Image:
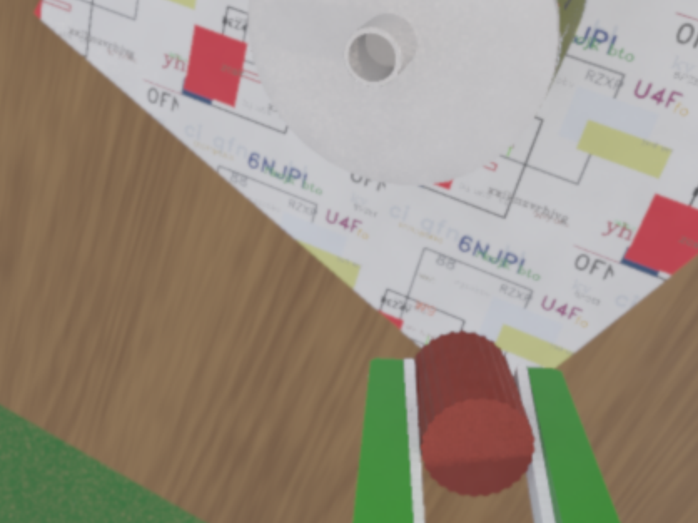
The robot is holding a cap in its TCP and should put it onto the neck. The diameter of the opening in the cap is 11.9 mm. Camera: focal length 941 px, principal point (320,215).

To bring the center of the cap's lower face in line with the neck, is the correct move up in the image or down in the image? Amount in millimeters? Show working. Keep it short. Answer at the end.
Leading end at (459,375), neck at (371,57)
Gap along the axis ≈ 32.3 mm
Pushed straight on, it lands at (498,278)
Its miss has a component of 201.0 px down in the image
Scale that way ≈ 5.11 px/mm
Offset = 201.0 / 5.11 = 39.3 mm
Answer: 39.3 mm up
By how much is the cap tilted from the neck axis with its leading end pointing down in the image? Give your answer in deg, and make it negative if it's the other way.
7
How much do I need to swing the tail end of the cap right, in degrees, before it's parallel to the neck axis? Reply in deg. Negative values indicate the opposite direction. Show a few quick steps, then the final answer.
Leading end at (459,375)
20 mm back along its center line: (477,446)
If it were straight, that would be at (427,455)
The difference has a component of 48.3 px right
At about 7.34 px/mm, that's 48.3 / 7.34 = 6.6 mm
Its tail end leans asin(6.6 / 20) = 19° that way, so its leading end points left
Answer: -19
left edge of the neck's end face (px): (342,54)
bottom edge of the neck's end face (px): (371,87)
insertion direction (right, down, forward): [0.35, -0.41, 0.84]
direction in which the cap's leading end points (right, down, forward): [0.02, -0.32, 0.95]
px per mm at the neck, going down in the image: 5.5
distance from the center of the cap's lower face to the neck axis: 46.9 mm
